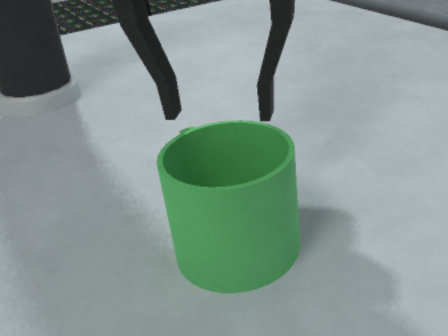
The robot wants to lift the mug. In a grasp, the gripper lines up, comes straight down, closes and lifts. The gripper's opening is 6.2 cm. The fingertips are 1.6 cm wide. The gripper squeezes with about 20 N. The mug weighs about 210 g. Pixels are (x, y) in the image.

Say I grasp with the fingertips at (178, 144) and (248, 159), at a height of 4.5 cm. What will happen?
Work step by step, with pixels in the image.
Way in: a finger hits the mug at (243, 121).
Answer: A finger hits the mug on the way in.
